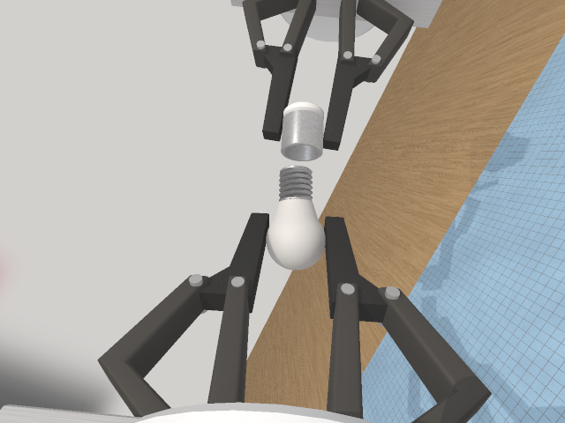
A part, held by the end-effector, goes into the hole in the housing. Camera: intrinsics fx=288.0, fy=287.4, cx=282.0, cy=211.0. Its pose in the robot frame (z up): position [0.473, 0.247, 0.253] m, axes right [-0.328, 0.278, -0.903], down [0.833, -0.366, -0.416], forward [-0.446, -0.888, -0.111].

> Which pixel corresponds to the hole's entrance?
(301, 153)
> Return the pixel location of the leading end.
(295, 171)
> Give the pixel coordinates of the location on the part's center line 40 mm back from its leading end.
(295, 250)
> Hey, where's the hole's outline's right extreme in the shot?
(319, 153)
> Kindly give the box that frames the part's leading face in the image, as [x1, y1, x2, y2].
[280, 165, 310, 176]
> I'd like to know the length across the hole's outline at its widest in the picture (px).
35 px
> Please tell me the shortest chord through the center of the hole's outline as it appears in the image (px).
15 px
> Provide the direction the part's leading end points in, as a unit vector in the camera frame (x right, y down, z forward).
[0.01, -0.97, 0.24]
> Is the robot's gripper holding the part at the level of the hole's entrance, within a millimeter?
No
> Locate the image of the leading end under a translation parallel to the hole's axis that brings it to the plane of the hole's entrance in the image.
(296, 154)
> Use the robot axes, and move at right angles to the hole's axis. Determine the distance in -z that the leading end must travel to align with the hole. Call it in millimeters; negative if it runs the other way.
2
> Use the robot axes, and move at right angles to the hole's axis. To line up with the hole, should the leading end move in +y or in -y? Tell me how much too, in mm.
+y, 2 mm
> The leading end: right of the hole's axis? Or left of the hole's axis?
Left
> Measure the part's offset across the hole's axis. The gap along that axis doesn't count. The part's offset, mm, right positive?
-2 mm
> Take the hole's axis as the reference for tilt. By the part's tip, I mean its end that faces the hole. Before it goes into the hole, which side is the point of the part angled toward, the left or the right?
It's angled toward the left.
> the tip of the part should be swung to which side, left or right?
right
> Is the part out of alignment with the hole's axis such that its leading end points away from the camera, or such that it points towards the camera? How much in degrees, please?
0 degrees
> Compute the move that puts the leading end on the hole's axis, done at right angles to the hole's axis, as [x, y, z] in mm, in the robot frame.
[-0.2, 2.3, -1.9]
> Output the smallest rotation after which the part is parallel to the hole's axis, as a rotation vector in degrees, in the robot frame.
[-1, -3, -1]
